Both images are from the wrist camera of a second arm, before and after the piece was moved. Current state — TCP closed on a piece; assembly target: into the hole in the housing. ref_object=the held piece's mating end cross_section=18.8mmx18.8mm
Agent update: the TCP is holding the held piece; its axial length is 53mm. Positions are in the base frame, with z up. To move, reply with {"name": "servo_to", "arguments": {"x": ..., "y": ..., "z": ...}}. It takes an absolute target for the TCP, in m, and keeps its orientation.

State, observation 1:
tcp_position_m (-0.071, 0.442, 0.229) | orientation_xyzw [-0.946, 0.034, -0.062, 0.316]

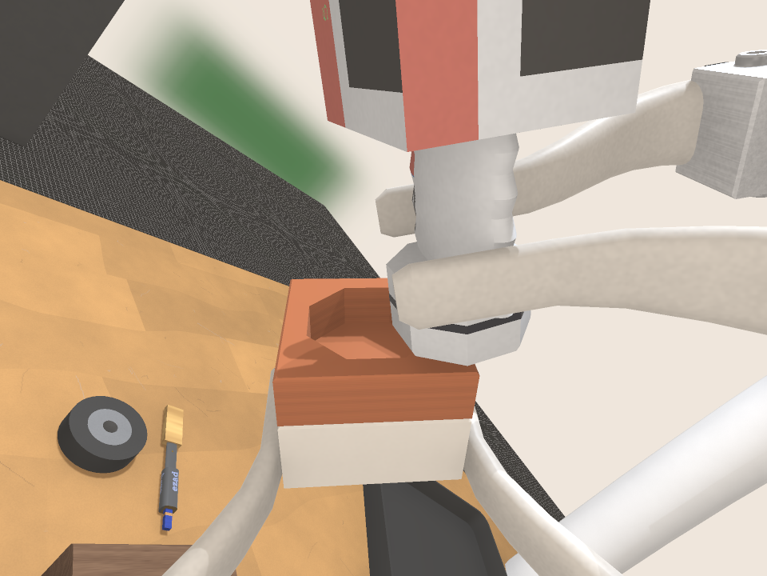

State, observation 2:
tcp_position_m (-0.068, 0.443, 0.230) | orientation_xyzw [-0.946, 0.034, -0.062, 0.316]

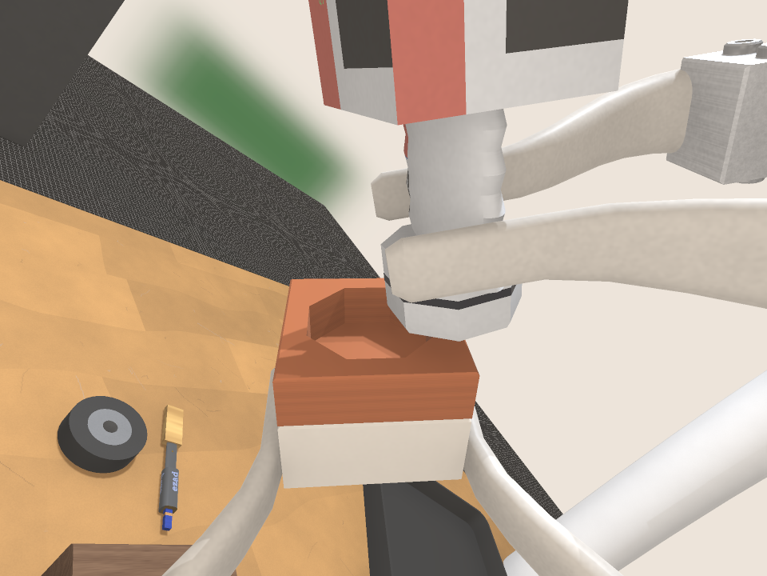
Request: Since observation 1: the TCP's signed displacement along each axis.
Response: (0.003, 0.001, 0.001)

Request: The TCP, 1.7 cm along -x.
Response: {"name": "servo_to", "arguments": {"x": -0.085, "y": 0.443, "z": 0.230}}
